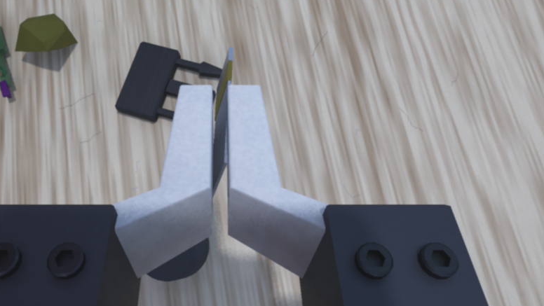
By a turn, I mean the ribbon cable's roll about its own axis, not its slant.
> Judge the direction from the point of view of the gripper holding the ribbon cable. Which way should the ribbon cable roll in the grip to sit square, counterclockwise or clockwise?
Counterclockwise
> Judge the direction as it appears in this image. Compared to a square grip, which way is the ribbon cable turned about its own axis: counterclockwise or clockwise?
Clockwise
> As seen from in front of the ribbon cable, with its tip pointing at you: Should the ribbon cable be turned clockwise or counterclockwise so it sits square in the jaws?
Clockwise
